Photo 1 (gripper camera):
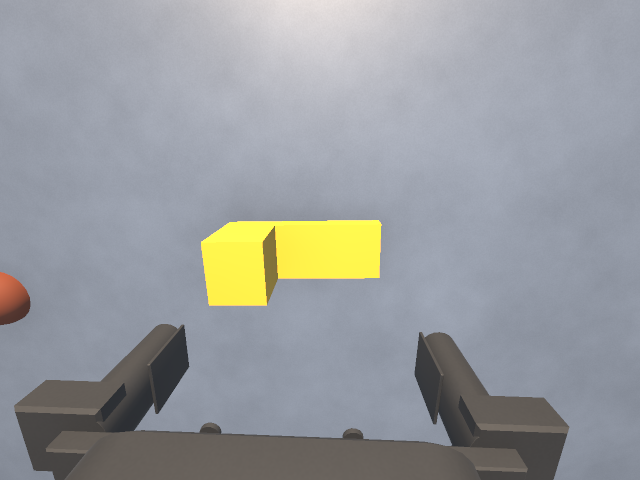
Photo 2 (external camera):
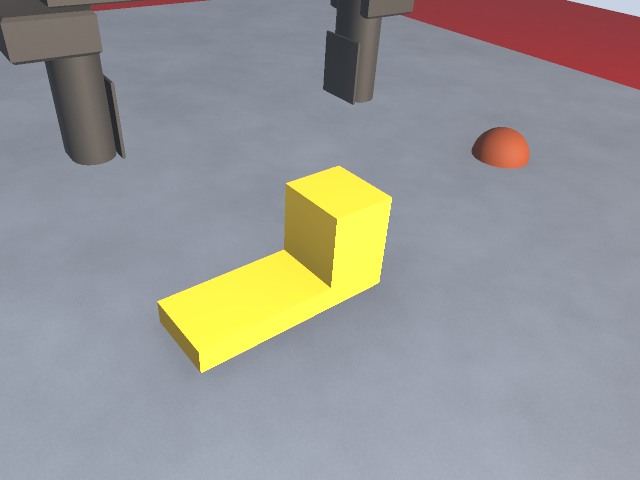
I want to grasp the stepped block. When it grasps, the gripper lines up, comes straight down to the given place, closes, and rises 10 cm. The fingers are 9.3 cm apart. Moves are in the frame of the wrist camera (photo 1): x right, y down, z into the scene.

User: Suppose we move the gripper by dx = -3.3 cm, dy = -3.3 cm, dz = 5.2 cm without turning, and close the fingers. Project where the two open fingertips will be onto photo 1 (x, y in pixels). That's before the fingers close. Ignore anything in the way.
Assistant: [168, 257] and [329, 261]

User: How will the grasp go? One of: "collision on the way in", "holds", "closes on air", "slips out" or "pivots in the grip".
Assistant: holds

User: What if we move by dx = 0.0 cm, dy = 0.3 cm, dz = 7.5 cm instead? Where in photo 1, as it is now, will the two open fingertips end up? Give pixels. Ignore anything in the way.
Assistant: [236, 310] and [380, 314]

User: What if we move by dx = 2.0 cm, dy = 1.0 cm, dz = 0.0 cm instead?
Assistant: [236, 369] and [466, 377]

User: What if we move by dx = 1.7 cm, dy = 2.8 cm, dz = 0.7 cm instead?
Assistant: [232, 404] and [451, 413]

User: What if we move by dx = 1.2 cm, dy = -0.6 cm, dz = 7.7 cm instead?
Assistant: [256, 296] and [398, 300]
